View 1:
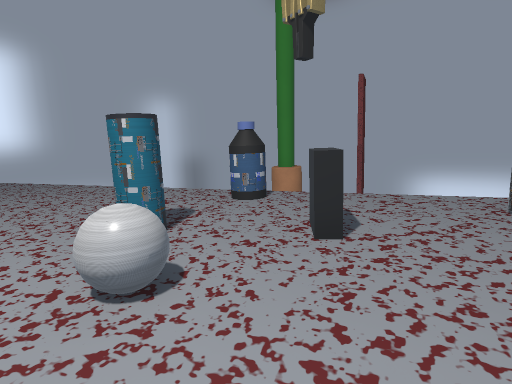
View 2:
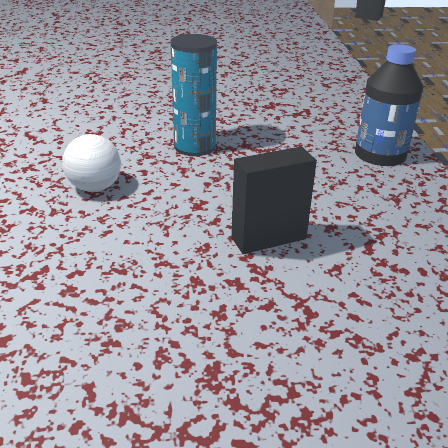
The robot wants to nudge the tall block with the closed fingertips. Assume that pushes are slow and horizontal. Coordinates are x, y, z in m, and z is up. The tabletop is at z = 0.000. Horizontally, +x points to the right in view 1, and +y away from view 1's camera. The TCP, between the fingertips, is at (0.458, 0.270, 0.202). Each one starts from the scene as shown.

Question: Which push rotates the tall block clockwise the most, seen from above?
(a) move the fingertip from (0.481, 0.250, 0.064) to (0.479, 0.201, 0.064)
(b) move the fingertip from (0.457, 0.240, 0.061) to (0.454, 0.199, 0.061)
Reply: (a)
